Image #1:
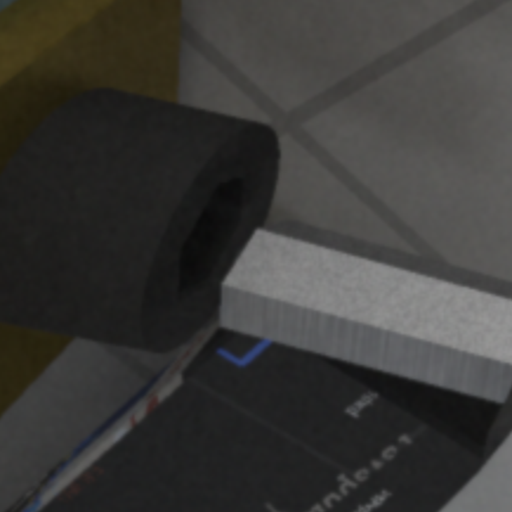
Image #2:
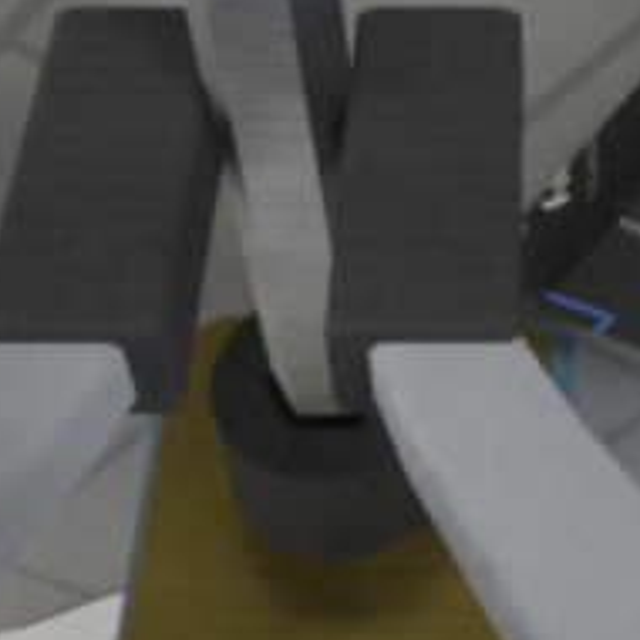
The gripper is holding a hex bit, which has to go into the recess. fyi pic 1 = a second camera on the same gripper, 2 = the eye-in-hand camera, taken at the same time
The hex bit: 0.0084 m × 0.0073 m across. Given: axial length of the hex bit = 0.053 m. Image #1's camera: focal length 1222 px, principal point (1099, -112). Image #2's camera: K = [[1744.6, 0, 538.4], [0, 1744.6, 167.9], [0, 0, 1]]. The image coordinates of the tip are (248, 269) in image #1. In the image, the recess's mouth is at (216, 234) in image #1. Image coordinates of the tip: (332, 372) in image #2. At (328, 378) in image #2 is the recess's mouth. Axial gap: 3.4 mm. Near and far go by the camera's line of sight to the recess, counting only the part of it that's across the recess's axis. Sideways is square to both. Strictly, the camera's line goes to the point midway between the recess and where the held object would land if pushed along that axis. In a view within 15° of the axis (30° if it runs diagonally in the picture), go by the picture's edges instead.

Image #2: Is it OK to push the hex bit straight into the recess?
Not yet. Tilt the hex bit's tail end 5° away from the camera, pivoting on its tip. Shift the hex bit 0.0020 m away from the camera. Then push it straight in.
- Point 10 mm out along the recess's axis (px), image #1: (353, 264)
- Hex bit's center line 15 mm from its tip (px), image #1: (445, 323)
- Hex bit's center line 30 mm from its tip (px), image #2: (281, 99)
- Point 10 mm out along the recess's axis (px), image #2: (315, 292)
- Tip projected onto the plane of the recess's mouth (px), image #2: (336, 399)
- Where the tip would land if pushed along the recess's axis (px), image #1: (200, 259)
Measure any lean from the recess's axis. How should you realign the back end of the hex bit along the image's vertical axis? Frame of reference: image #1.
Tilt it up
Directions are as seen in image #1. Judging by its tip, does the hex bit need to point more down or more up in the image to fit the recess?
down
